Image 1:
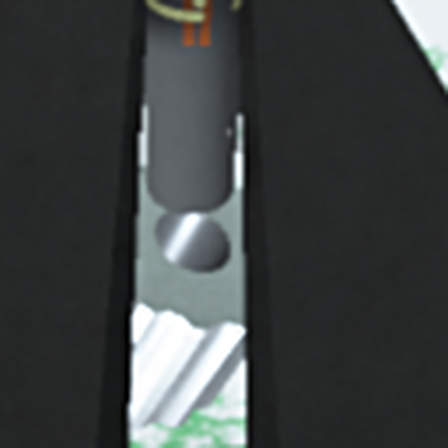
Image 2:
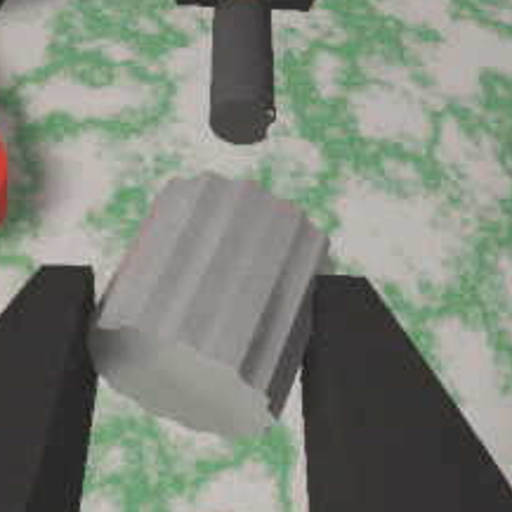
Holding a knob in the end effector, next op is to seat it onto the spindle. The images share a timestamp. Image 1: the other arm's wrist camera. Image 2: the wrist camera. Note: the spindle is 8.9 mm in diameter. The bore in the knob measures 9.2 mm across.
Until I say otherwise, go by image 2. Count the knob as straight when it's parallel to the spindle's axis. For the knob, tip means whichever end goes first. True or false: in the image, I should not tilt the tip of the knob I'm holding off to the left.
False
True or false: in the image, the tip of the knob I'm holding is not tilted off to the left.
True
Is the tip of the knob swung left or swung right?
It's swung right.
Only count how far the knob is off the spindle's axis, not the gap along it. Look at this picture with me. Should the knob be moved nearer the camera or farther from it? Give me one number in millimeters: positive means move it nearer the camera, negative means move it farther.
+5.7 mm
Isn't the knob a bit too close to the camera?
No
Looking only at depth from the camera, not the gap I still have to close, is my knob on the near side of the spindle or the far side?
It's on the far side.
